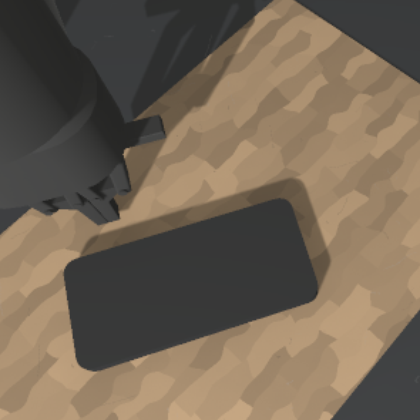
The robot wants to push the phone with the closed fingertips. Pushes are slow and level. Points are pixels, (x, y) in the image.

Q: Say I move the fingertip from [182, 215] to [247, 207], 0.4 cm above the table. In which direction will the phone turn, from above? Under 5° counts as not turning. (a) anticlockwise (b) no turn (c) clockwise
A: b
